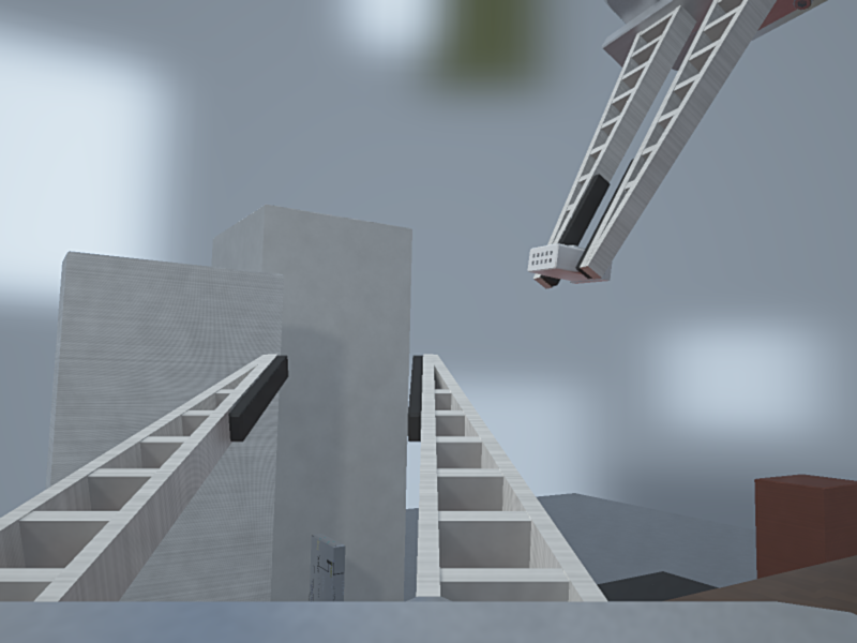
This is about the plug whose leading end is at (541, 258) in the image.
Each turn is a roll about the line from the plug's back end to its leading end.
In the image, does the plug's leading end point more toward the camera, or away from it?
toward
